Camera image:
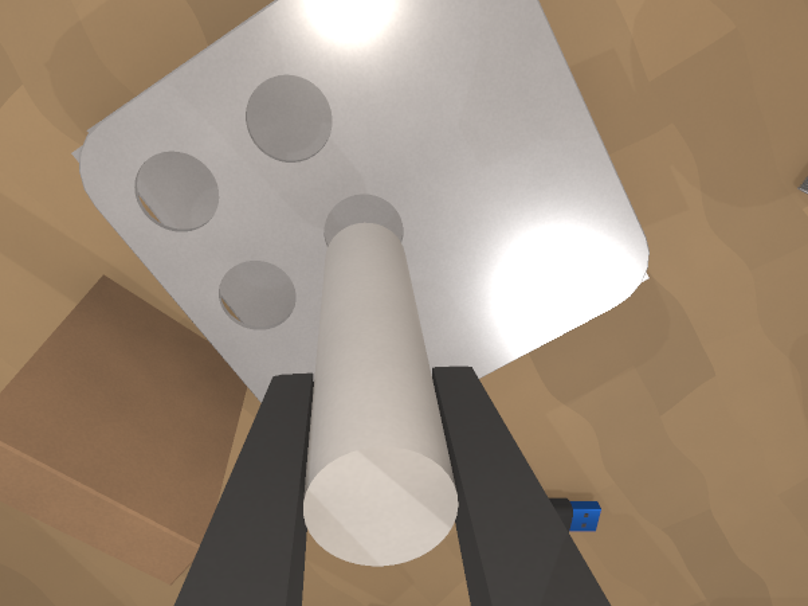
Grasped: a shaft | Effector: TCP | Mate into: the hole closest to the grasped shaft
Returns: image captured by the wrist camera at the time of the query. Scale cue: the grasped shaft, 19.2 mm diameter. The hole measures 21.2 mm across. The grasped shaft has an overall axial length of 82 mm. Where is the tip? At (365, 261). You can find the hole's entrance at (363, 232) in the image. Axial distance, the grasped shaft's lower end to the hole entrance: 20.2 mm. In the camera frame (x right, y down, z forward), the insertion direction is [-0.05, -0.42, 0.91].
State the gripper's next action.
It's lined up and straight, so guide it straight in.
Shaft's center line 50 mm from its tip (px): (372, 371)
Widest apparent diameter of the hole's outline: 79 px
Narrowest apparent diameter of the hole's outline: 75 px
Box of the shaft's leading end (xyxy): [325, 222, 405, 297]
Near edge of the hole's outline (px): (361, 194)
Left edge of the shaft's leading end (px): (325, 263)
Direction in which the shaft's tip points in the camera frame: [-0.05, -0.42, 0.91]
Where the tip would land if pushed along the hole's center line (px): (363, 232)
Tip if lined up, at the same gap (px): (365, 261)
